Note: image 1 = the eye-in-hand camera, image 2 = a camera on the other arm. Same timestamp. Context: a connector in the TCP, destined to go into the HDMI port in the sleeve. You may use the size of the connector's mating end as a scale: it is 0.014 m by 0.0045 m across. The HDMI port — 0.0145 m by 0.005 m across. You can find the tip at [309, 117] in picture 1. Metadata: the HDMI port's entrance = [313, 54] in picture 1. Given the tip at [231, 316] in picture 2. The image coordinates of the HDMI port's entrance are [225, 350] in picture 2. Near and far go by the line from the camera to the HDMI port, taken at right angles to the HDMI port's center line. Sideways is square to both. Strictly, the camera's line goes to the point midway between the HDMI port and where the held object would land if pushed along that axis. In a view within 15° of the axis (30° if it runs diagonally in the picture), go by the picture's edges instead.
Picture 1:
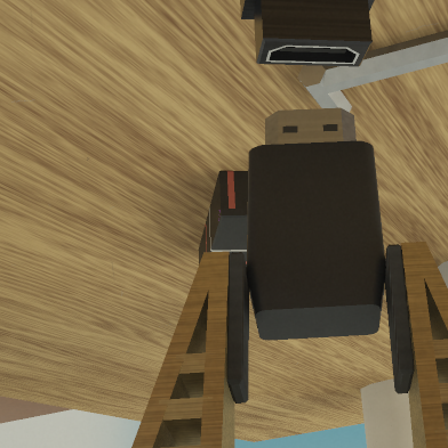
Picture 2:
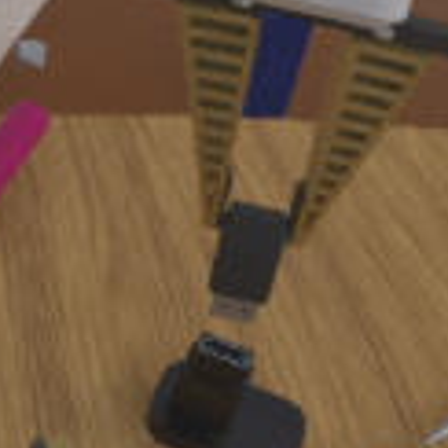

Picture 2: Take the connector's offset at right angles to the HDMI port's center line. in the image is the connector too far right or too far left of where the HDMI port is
too far left

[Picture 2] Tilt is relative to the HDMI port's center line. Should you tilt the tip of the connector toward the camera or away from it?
away

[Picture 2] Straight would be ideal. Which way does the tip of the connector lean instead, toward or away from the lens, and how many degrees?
Toward the lens, 18°

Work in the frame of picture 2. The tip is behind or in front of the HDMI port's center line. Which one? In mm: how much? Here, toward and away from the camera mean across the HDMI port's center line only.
3.0 mm behind

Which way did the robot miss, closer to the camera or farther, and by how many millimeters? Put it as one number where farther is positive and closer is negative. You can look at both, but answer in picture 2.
+3.0 mm

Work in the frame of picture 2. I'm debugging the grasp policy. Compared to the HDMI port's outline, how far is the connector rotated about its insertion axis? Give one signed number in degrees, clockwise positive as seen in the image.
-11°

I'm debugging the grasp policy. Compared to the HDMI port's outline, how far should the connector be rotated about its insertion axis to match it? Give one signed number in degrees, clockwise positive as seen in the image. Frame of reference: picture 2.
11°
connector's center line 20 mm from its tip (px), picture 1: [314, 221]
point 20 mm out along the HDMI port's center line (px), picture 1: [322, 165]
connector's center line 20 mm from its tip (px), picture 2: [246, 260]
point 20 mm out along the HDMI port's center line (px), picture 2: [240, 311]
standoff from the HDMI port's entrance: 12.9 mm
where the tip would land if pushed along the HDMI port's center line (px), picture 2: [221, 340]
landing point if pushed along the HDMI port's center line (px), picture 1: [304, 45]

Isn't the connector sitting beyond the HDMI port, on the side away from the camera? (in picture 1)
No

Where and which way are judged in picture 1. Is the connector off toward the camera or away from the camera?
toward the camera
